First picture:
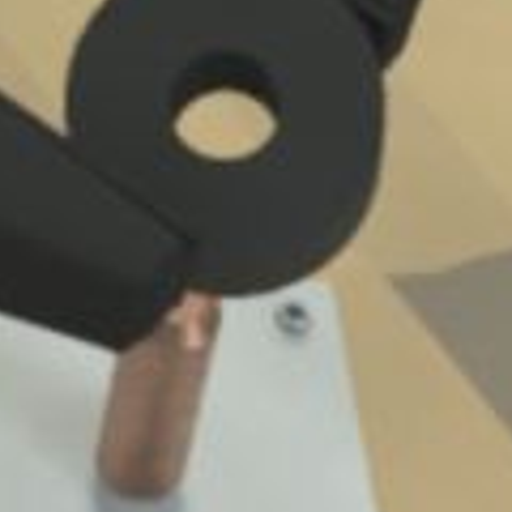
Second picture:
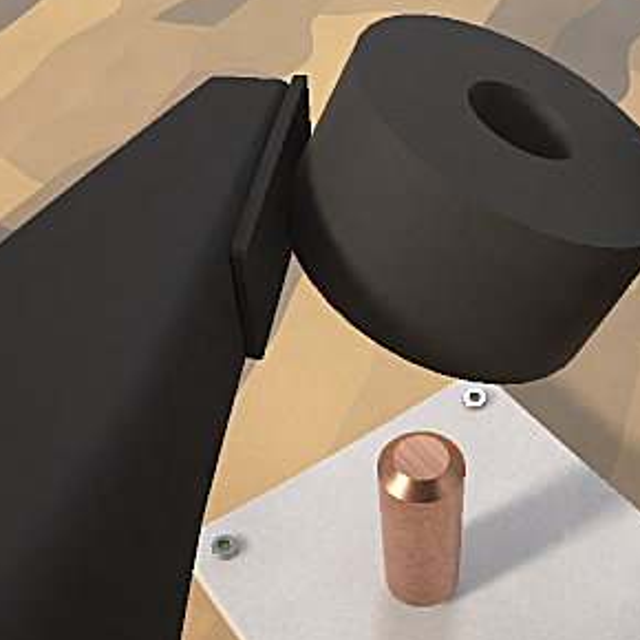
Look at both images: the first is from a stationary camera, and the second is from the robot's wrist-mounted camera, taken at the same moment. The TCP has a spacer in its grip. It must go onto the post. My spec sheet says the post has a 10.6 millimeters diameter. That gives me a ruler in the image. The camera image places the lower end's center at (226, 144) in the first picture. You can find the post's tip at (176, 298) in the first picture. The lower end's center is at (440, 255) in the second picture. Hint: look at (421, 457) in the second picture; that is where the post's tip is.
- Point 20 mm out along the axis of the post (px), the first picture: (201, 190)
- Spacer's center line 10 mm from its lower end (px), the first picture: (225, 120)
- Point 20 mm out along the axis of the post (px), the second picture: (420, 352)
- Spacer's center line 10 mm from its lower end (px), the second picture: (487, 179)
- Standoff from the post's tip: 32 mm
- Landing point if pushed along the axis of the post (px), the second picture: (437, 442)
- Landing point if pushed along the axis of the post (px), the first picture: (186, 320)
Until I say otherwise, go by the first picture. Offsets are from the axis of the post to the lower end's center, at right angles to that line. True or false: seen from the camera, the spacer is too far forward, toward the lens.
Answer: True
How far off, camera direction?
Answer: 3 mm too close to the camera.
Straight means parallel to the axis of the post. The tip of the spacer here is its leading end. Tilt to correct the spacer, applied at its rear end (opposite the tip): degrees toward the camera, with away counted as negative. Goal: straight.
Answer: -25°
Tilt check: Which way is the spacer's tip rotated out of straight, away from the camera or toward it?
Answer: The tip is rotated 25° away from the camera.
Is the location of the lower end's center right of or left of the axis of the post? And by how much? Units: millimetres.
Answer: 2 mm right
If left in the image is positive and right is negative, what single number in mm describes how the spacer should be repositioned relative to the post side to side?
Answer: +2 mm
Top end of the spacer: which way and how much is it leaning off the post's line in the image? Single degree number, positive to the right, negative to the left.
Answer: -4°
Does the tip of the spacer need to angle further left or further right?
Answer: Further left
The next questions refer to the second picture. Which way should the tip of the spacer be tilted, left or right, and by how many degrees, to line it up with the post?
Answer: Right, 25 degrees
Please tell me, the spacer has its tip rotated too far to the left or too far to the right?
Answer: Too far to the left.
